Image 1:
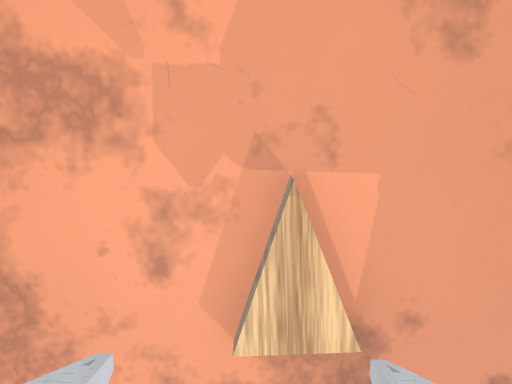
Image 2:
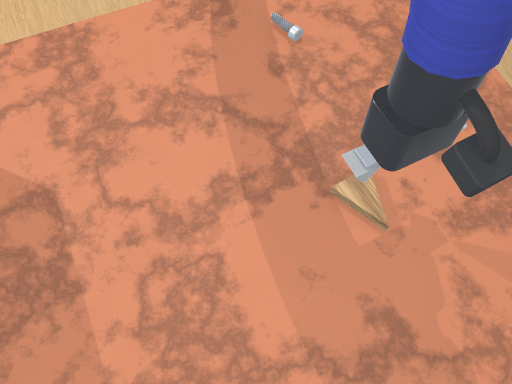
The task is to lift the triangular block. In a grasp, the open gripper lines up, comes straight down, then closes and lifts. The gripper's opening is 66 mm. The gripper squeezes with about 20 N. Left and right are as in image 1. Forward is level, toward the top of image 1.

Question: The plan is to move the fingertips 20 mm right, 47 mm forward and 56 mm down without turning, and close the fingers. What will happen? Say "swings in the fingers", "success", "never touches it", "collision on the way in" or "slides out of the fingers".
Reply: never touches it
